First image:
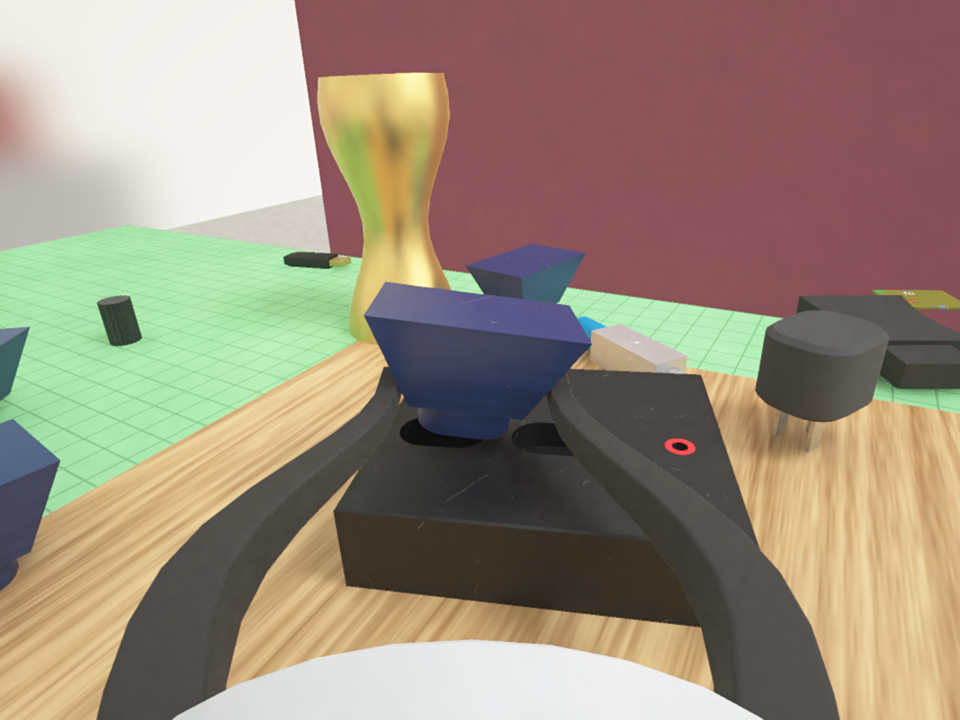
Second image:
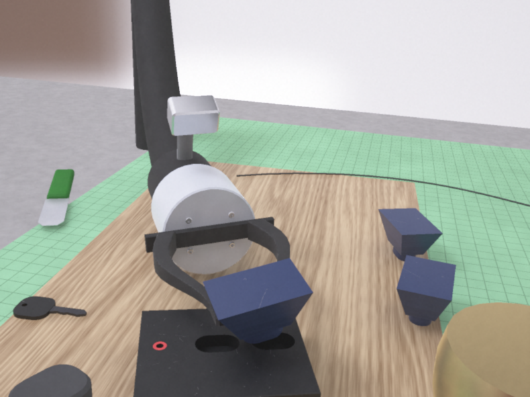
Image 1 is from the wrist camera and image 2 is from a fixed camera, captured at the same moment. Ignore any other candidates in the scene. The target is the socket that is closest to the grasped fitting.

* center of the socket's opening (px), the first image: (443, 431)
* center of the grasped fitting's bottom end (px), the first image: (462, 424)
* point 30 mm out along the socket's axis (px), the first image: (437, 340)
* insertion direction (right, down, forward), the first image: [0.04, 0.91, 0.42]
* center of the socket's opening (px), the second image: (273, 340)
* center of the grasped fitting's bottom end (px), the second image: (261, 332)
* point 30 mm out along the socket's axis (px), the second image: (275, 299)
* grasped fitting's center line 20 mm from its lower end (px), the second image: (258, 306)
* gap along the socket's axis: 5 mm
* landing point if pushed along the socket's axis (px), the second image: (261, 338)
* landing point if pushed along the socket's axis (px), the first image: (463, 438)
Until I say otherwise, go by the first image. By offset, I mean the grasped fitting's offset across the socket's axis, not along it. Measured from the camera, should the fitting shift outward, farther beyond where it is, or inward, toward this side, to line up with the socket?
Outward
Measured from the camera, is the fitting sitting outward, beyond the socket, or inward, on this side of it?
Inward
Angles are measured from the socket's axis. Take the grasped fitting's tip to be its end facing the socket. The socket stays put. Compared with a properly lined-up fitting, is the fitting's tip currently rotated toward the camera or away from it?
The tip is rotated 4° toward the camera.
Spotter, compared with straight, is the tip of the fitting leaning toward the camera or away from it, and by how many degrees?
Toward the camera, 4°
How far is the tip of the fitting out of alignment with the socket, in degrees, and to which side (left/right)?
10 degrees, left
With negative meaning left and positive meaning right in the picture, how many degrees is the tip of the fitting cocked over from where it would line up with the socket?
-10°
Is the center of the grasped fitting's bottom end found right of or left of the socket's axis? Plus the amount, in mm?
6 mm right
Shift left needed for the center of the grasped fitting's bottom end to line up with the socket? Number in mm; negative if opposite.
6
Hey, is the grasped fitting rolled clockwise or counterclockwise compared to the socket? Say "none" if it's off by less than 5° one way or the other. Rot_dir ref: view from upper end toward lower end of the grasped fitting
counterclockwise
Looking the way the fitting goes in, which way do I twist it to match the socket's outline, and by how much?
Clockwise, 11°
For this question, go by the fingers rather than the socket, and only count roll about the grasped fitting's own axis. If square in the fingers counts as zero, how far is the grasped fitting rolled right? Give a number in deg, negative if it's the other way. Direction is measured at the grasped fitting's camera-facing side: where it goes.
0
